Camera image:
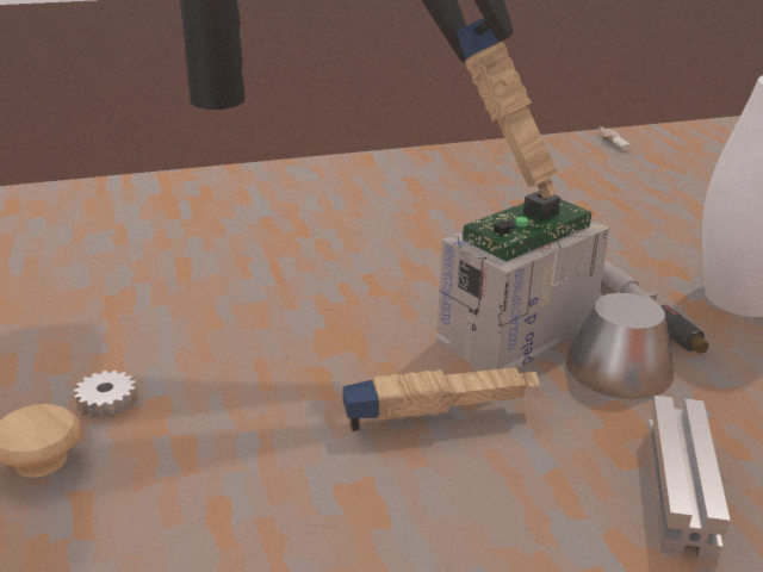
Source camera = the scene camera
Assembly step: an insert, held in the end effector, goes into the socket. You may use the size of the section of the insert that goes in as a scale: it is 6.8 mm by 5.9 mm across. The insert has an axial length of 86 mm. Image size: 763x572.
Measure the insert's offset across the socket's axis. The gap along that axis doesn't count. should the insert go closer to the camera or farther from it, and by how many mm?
farther from the camera, 6.4 mm
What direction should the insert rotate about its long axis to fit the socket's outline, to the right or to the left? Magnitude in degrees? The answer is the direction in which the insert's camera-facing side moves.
Unclear from this view: probably between 16° left and 21° right. I'd look again from closer, or from another side.
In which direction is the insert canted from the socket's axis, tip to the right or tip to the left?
right
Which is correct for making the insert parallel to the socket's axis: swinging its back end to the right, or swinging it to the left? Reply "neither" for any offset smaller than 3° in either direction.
right
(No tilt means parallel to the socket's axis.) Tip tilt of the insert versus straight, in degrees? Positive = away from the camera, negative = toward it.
-16°
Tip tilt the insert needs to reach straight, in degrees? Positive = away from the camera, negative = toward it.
+16°
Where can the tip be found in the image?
(550, 195)
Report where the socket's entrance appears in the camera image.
(542, 196)
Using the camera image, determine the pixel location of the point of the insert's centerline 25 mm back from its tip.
(527, 146)
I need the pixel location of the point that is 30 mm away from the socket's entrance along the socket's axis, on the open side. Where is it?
(549, 135)
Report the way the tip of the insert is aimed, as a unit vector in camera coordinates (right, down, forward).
[0.44, 0.89, 0.12]
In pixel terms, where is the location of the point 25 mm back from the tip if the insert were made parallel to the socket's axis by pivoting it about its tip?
(556, 144)
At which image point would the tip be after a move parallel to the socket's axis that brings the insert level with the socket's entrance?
(549, 202)
